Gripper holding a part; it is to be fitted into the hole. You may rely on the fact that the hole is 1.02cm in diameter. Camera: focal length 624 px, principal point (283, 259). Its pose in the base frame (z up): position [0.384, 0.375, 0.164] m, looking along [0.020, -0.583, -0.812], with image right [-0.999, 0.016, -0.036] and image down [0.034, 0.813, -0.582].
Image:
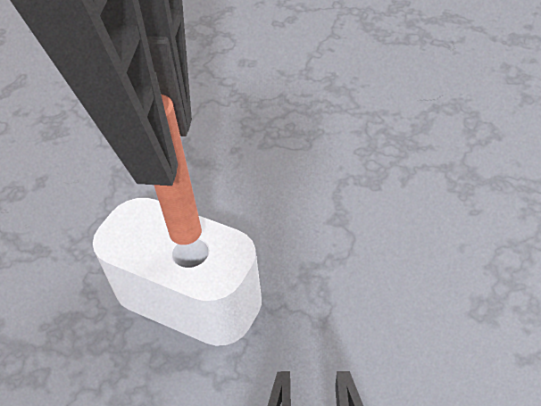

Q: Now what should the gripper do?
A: It's lined up and straight, so guide it straight in.
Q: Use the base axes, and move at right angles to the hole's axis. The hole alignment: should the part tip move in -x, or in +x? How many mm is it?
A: 0.0 mm
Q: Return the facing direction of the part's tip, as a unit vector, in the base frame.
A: [0.00, 0.00, -1.00]
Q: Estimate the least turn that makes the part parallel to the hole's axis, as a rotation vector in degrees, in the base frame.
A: [0, 0, 0]
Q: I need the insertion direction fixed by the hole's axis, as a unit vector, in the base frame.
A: [0.00, 0.00, -1.00]
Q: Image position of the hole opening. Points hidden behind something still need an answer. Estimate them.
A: (190, 252)
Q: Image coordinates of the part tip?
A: (185, 233)
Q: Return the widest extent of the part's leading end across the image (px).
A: 28 px
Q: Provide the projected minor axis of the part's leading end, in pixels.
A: 21 px
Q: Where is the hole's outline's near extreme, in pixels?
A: (193, 266)
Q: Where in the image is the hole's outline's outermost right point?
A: (207, 247)
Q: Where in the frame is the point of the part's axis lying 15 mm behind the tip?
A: (175, 196)
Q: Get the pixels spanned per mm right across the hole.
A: 3.6
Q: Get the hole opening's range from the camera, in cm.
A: 17.5 cm
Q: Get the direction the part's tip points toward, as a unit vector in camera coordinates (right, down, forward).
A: [0.04, 0.58, 0.81]
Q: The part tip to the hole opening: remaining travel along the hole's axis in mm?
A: 7.8 mm
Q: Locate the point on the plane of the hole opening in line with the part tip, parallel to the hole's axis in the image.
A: (190, 250)
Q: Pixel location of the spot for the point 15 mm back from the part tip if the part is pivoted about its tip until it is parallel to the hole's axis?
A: (175, 196)
